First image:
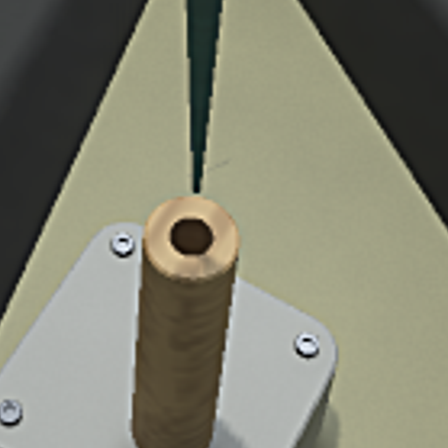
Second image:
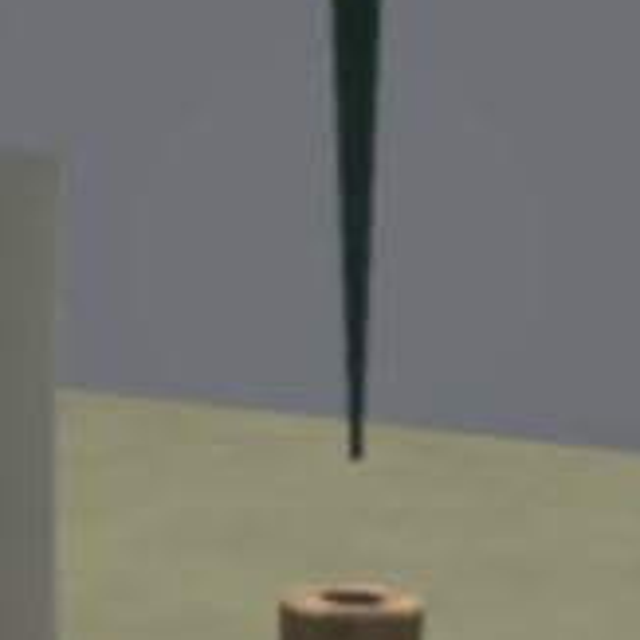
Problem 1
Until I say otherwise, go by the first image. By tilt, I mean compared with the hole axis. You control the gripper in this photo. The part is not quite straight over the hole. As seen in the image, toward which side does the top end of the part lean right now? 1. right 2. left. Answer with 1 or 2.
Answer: 2

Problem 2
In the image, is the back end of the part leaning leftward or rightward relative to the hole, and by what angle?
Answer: Leftward, 2°

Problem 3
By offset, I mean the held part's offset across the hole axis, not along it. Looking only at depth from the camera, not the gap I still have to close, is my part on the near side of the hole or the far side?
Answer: It's on the near side.

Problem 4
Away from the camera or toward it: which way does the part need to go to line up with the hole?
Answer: away
